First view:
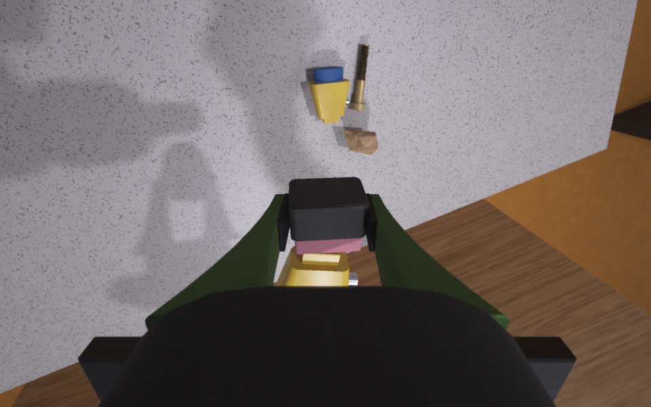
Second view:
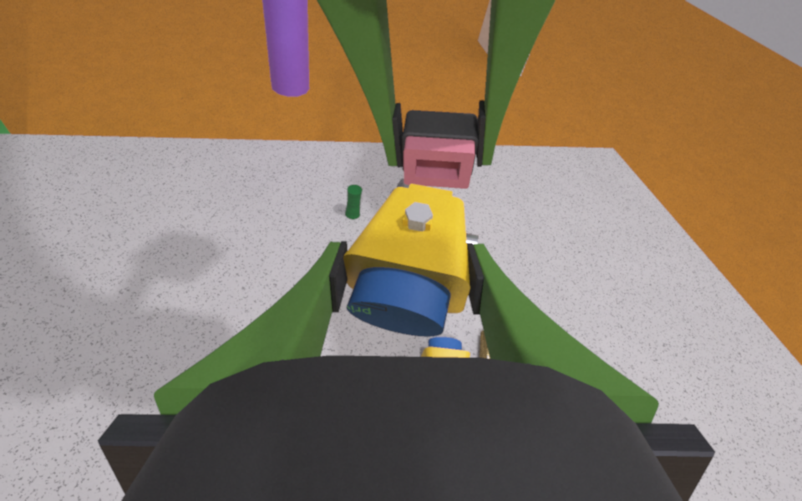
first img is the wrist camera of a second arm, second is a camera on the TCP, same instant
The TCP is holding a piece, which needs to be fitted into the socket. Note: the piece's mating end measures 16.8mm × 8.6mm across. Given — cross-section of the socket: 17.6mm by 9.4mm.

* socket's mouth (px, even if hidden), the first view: [326, 237]
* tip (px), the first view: [321, 247]
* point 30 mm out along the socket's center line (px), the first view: [326, 284]
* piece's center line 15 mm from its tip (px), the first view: [316, 270]
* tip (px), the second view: [430, 194]
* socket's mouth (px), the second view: [437, 169]
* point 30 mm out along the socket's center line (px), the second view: [433, 227]
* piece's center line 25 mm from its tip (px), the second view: [416, 243]
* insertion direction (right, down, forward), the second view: [0.10, -0.79, 0.61]
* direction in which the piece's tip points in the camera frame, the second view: [0.25, -0.77, 0.59]
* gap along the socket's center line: 0.0098 m
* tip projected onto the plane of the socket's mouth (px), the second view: [432, 177]
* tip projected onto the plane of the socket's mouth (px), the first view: [321, 231]

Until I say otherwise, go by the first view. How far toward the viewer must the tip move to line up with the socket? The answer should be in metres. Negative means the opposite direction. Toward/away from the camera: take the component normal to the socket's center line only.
0.0043

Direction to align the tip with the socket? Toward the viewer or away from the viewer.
toward

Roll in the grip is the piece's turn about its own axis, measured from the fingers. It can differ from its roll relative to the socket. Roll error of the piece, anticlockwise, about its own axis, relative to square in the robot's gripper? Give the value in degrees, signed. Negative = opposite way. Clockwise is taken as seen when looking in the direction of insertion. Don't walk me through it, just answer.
0.0

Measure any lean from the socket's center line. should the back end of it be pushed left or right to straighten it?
right

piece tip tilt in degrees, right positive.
8.7

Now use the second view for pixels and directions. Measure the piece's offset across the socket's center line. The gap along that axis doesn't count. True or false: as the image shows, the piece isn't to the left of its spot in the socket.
False

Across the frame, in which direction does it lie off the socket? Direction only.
left
